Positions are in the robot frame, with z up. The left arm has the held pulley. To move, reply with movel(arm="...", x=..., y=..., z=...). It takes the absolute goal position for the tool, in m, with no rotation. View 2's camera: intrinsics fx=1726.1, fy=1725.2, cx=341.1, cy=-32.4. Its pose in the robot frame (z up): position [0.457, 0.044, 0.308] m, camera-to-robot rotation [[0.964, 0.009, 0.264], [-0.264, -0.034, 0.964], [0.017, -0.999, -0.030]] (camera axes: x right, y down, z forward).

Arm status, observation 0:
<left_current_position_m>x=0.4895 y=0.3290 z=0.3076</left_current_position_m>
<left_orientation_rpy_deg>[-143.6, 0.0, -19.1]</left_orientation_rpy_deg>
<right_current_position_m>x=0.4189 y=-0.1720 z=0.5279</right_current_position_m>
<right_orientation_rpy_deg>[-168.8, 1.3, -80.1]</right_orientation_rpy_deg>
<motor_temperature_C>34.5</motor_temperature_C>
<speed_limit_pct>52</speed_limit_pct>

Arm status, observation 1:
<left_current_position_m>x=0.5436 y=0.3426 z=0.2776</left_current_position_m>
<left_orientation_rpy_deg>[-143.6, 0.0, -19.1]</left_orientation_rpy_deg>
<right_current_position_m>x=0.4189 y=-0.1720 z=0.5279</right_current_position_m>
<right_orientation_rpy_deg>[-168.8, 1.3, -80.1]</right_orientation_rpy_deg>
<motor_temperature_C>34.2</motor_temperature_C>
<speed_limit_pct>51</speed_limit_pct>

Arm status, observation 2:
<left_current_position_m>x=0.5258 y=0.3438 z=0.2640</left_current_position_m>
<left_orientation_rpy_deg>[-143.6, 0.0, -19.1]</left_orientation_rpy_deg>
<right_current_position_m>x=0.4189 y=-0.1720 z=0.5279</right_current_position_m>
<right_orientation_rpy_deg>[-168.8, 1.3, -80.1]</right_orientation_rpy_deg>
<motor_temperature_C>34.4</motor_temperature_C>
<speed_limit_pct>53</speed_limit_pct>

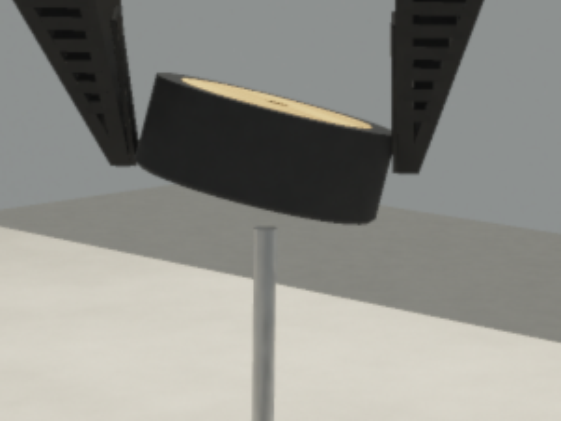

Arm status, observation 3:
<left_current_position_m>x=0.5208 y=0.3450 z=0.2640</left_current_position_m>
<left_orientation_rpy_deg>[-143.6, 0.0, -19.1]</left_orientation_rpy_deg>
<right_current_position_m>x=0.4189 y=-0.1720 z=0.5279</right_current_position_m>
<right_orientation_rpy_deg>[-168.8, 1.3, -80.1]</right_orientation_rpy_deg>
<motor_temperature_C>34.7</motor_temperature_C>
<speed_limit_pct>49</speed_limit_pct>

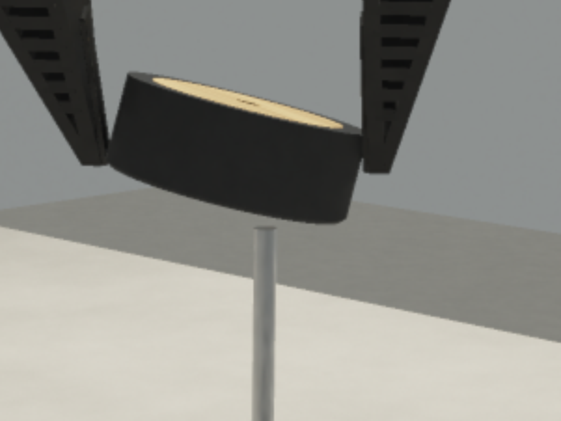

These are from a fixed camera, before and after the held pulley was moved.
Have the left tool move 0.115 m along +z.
movel(arm="left", x=0.5208, y=0.3450, z=0.3790)
